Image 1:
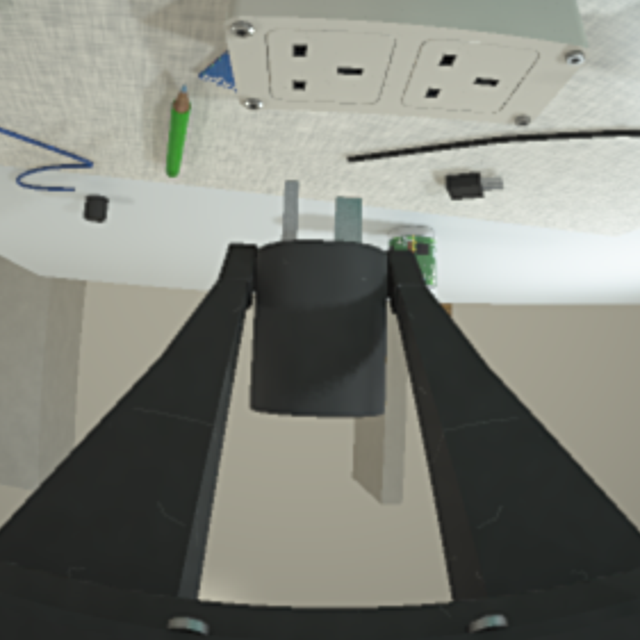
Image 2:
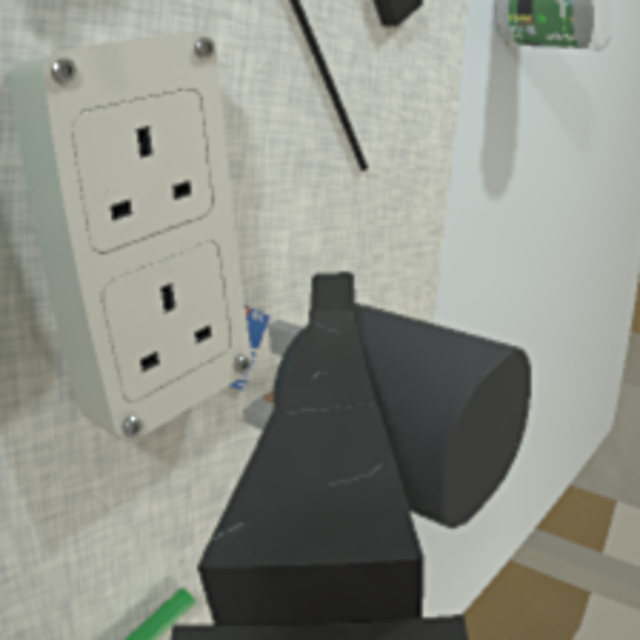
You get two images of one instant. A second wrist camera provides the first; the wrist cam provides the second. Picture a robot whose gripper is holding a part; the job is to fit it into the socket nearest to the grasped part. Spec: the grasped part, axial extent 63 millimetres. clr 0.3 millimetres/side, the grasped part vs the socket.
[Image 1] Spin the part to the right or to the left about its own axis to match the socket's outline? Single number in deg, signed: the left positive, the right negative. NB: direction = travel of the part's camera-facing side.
0

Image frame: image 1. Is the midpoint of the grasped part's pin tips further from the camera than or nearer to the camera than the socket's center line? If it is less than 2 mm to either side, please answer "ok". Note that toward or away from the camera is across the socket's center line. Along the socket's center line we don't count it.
ok

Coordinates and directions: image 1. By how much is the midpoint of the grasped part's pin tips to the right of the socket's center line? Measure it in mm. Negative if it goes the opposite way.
-0.3

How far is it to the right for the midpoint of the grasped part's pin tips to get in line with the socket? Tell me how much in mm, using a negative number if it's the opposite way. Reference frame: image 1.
0.3

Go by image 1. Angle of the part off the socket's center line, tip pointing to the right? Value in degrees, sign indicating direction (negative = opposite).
0

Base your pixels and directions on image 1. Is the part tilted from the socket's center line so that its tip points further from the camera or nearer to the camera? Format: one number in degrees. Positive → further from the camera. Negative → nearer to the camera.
0
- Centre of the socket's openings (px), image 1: (327, 70)
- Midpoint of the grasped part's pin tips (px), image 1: (323, 197)
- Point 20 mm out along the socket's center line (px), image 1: (326, 123)
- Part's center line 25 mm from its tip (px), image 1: (321, 279)
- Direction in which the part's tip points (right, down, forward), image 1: [0.04, -0.96, 0.29]
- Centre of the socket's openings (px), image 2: (172, 320)
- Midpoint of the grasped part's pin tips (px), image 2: (276, 361)
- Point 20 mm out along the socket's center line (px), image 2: (214, 336)
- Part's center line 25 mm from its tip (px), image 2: (351, 388)
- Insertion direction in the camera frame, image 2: [-0.78, -0.23, 0.58]
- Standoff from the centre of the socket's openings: 45.1 mm
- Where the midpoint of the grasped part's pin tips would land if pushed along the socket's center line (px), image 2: (172, 321)
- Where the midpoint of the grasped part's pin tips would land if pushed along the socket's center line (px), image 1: (326, 70)

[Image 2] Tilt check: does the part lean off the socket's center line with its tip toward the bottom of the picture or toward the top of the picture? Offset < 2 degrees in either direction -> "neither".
neither
